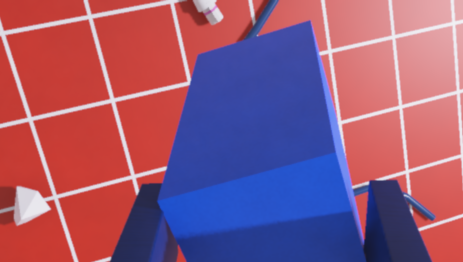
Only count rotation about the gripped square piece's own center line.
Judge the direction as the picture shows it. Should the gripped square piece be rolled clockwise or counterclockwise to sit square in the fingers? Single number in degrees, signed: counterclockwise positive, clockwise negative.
-16.2
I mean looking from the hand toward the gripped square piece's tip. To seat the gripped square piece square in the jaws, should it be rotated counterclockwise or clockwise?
clockwise
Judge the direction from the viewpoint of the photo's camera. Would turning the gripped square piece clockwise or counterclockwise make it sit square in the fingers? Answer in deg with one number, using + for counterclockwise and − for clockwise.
-16.2
